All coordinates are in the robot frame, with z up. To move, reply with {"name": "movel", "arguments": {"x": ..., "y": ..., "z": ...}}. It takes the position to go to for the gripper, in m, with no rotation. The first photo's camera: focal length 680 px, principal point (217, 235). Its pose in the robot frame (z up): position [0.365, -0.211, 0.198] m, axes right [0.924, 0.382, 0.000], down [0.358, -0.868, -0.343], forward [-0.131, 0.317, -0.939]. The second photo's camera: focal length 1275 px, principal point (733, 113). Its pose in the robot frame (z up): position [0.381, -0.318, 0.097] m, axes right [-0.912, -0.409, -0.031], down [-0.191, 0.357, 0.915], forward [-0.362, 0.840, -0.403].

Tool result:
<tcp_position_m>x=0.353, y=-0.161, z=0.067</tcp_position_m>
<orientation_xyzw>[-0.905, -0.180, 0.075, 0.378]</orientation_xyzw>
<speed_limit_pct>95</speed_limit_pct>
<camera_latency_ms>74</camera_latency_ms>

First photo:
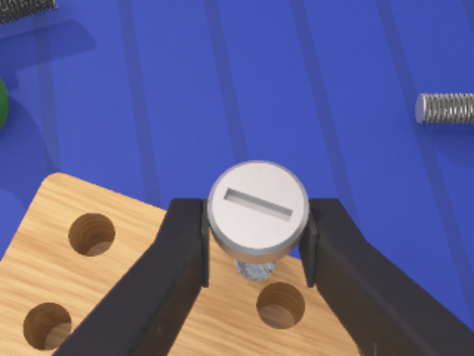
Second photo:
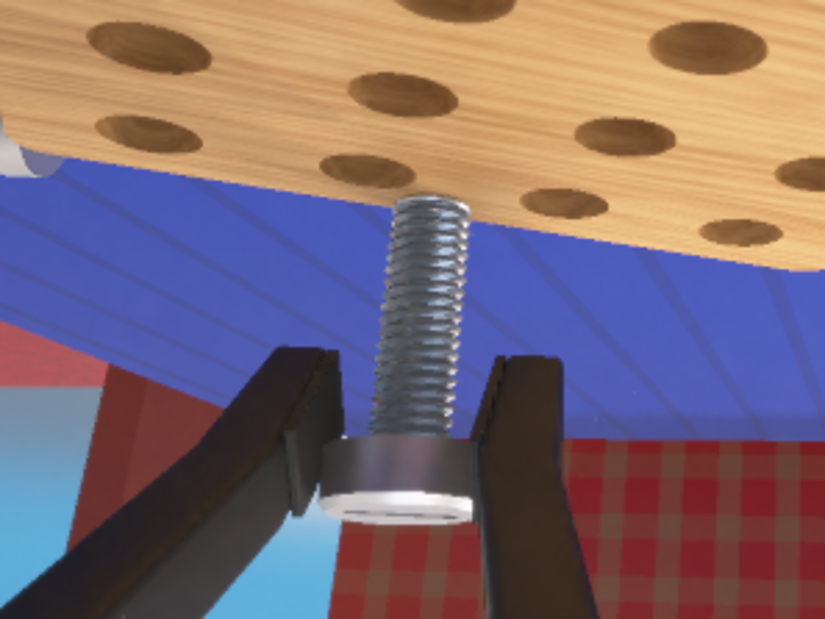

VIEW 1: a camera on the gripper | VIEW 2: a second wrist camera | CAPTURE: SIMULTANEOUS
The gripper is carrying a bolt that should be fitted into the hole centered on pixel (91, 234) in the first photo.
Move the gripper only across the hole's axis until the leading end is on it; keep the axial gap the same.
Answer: {"name": "movel", "arguments": {"x": 0.314, "y": -0.170, "z": 0.067}}
